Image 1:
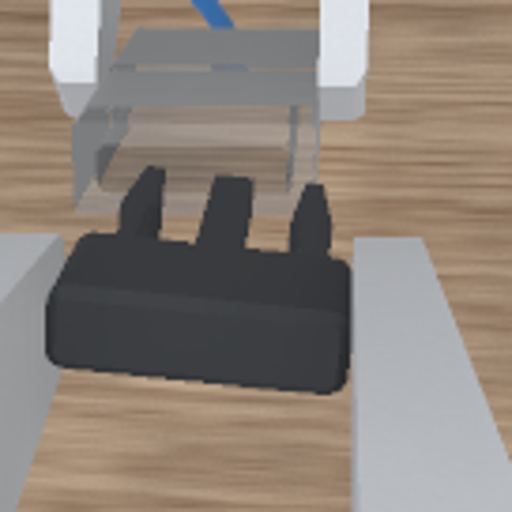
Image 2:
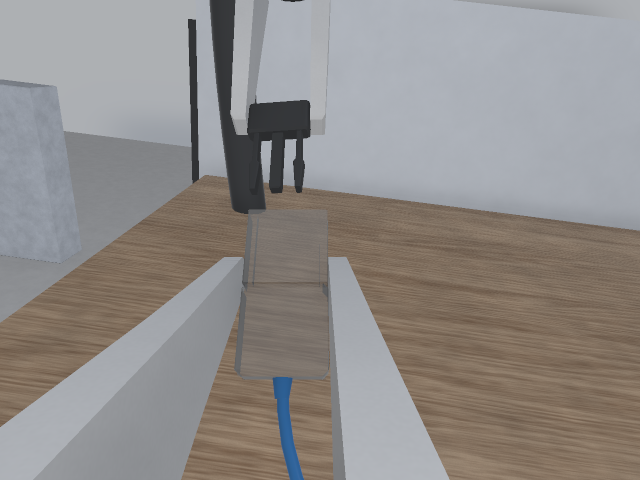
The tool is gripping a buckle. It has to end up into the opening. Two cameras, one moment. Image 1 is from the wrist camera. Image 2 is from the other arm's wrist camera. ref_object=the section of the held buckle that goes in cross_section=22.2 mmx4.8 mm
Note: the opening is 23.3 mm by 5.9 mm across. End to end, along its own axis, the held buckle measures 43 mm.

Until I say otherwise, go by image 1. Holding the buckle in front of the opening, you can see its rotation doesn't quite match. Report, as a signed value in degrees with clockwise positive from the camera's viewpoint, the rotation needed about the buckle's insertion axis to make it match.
-6 degrees
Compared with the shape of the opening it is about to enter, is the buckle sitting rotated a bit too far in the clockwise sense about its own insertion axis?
Yes
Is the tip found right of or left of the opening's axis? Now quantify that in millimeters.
right, 5 mm
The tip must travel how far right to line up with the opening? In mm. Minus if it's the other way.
-5
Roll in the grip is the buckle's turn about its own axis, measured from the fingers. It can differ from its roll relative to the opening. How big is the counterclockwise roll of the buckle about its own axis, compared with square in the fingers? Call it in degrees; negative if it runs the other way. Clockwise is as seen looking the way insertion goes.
-6
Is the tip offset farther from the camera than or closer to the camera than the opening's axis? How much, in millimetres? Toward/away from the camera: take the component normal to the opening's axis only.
closer, 2 mm
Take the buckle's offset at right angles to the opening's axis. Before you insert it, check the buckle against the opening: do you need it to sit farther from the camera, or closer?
Farther
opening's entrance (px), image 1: [194, 170]
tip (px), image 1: [233, 195]
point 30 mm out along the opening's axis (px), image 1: [164, 257]
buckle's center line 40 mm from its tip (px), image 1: [200, 333]
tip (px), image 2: [275, 190]
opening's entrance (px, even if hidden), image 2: [289, 217]
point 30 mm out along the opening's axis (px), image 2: [291, 152]
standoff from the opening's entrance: 11 mm
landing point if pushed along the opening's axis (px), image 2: [274, 216]
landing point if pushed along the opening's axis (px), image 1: [240, 166]
